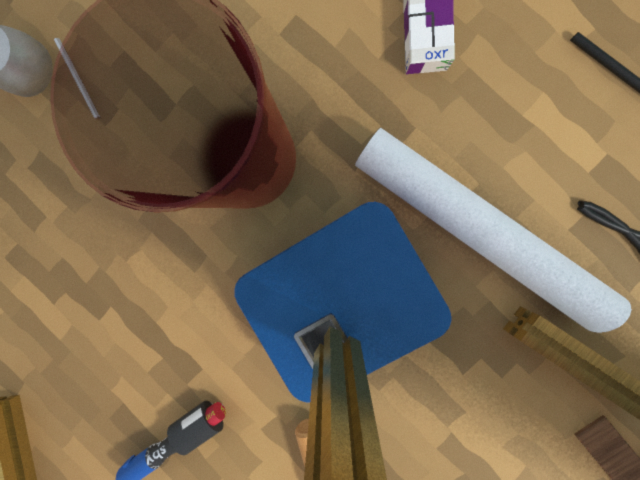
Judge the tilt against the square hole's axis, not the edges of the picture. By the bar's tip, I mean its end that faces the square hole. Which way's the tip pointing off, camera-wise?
Toward the camera.

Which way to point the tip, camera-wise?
Away from the camera.

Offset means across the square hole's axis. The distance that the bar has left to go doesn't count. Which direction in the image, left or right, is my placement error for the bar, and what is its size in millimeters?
Right, 5.9 mm

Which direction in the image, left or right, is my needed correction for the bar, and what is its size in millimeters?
Left, 5.9 mm

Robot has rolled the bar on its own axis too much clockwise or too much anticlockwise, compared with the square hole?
anticlockwise

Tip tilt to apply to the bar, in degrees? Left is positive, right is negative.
-4.1°

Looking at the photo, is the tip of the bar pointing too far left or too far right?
It's pointing too far left.

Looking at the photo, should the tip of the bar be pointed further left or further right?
It should be pointed further right.
